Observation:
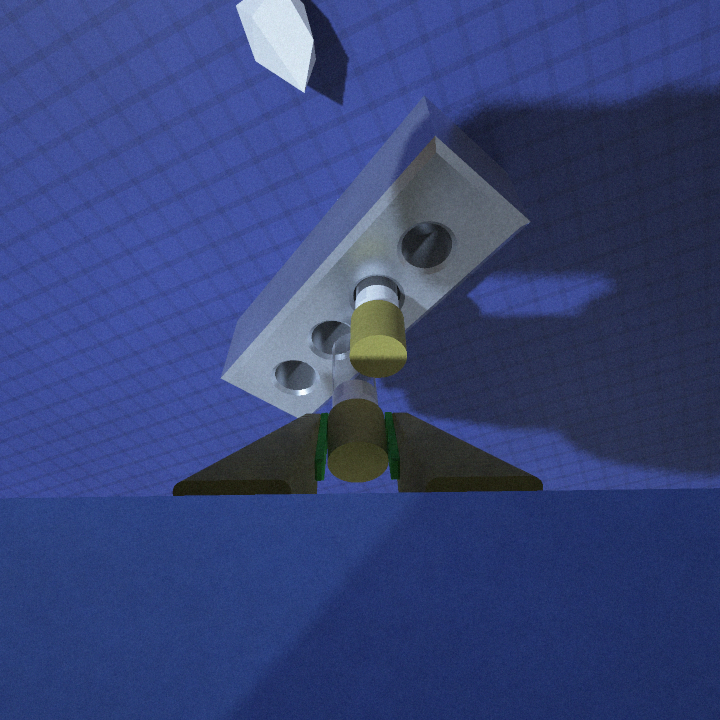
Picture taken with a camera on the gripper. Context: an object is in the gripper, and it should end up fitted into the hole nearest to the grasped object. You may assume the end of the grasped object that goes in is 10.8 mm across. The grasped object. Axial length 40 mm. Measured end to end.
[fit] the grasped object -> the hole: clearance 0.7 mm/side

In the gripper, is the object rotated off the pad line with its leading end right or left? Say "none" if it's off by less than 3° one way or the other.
none
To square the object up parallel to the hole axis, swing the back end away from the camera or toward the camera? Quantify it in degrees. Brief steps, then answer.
If it were straight, the object would be seen about 41° from end-on
It's seen about 37° from end-on
Its back end leans 41 - 37 = 4° toward the camera, so its leading end points away from the camera
So: away, 4°
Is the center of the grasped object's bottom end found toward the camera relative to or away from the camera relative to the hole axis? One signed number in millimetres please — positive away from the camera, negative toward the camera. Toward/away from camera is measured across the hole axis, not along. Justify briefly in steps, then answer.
Leading end at [352, 347], hole at [333, 340]
Gap along the axis ≈ 3.2 mm
Pushed straight in, it lands at [352, 340]
Its miss has a component of 1.6 px toward the camera
Scale that way ≈ 2.79 px/mm
Offset = 1.6 / 2.79 = 0.6 mm
So: -0.6
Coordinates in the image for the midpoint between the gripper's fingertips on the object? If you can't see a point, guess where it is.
[356, 420]
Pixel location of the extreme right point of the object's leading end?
[370, 348]
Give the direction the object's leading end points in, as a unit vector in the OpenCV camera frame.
[-0.04, -0.62, 0.79]
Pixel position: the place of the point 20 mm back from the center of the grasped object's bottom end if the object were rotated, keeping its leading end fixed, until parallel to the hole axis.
[350, 401]
